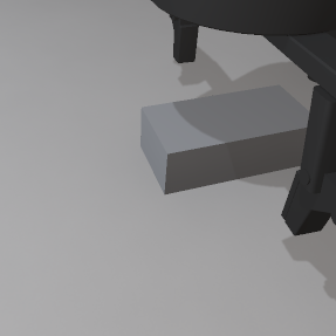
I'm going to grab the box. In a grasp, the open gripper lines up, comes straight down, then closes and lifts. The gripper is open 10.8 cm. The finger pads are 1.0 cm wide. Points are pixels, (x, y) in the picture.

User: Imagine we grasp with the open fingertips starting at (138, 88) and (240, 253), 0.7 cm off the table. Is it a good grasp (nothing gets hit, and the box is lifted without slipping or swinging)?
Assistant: Yes
